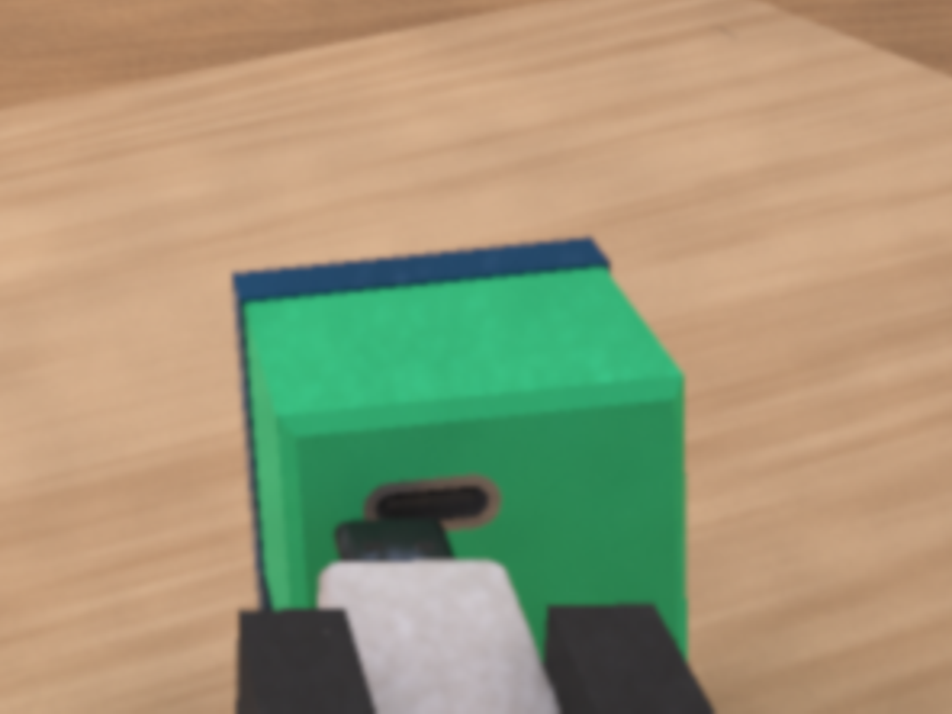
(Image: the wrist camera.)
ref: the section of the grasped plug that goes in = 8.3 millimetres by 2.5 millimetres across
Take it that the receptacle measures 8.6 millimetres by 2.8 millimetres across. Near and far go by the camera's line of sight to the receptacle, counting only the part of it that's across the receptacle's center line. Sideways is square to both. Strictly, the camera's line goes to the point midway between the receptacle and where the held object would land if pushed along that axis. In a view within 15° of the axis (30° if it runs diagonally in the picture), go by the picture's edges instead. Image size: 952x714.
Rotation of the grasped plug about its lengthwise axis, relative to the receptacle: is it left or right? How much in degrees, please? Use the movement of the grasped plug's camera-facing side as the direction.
6 degrees right
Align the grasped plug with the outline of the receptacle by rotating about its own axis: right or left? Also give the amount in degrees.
6 degrees left
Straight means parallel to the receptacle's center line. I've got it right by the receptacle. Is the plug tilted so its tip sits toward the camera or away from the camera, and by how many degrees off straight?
Tip toward the camera, 5°
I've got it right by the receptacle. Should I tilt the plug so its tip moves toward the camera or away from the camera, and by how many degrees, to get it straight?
Tip away from the camera, 5°
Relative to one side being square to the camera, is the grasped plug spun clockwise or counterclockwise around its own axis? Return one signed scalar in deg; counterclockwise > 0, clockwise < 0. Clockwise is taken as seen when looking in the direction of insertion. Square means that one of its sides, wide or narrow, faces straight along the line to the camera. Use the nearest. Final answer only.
-18
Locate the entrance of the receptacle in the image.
[431, 505]
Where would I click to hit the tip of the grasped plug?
[388, 531]
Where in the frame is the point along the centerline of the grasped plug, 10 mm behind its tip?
[418, 626]
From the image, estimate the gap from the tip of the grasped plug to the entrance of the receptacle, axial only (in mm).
1.8
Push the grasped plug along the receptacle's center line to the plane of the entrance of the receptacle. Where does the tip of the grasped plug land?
[383, 517]
